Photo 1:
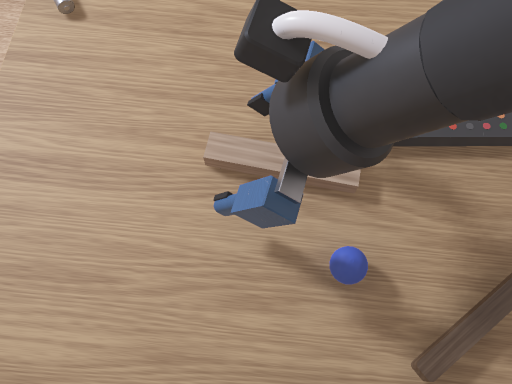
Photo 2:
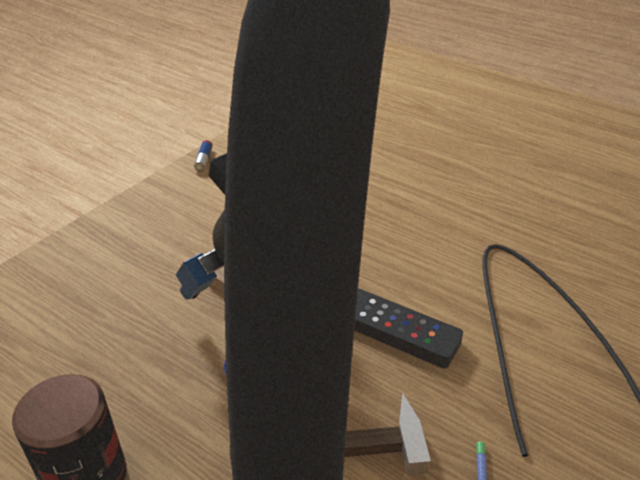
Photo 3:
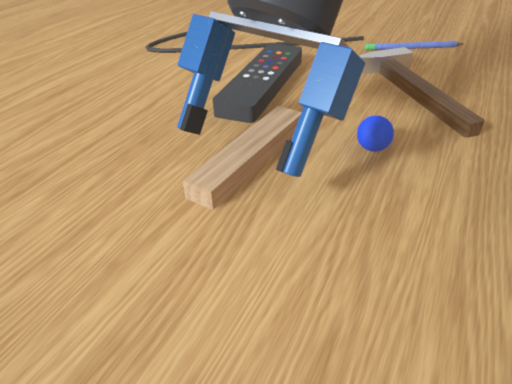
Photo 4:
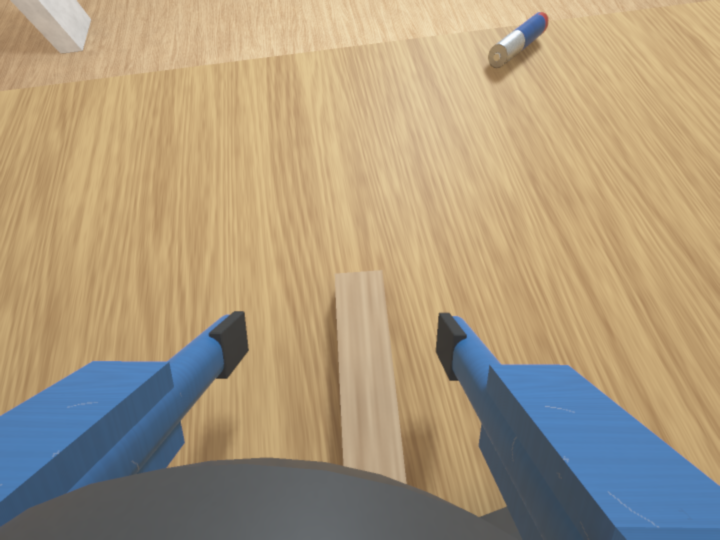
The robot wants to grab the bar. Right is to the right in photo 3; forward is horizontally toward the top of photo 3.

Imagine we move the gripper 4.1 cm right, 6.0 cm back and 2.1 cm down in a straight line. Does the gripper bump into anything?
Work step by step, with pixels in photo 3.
Path of the gripper's tip: [234, 150] to [290, 221]
Height above the table: 3.3 cm to 1.3 cm
After 3.4 cm, a finger hits the bar at [219, 161].
Answer: Yes
